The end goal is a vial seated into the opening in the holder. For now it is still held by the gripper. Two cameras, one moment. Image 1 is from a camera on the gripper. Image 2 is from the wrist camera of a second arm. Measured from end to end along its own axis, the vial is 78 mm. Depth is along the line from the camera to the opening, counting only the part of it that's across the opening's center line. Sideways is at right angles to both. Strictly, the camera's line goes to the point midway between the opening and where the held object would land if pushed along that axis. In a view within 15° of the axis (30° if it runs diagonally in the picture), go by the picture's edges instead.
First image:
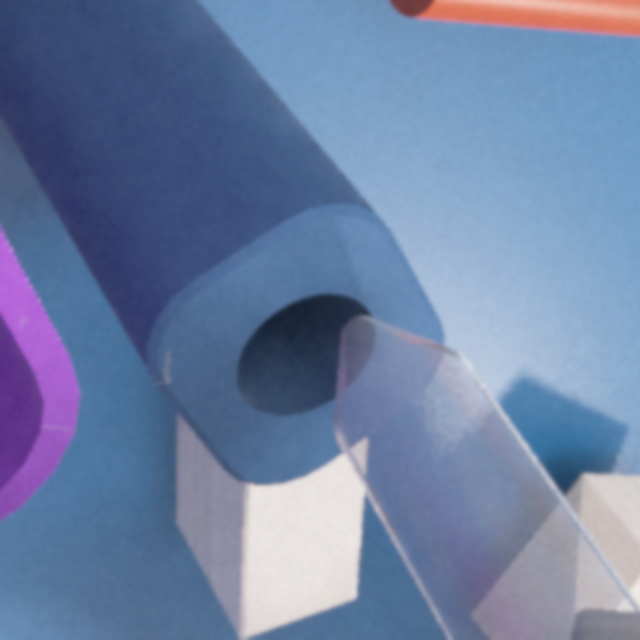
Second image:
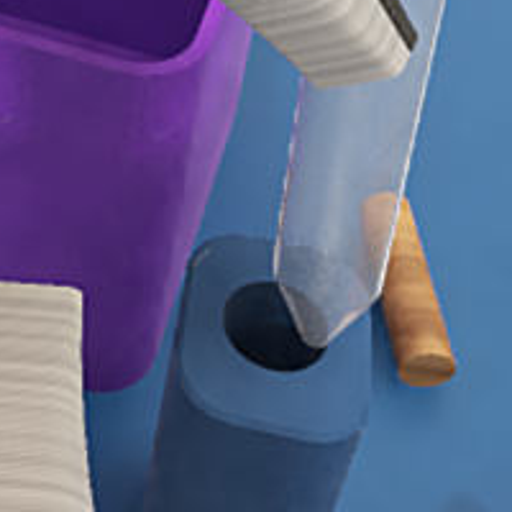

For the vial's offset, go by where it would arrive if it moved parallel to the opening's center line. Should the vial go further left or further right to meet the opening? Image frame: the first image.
left

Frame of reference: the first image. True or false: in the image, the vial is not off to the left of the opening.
True

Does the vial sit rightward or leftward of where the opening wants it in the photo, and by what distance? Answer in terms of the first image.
Rightward, 5.2 mm

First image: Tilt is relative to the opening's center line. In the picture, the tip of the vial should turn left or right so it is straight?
left

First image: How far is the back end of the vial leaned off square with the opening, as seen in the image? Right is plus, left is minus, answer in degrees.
-3°

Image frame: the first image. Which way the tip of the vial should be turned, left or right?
It should be turned to the left.

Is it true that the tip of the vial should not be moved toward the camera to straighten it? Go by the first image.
No
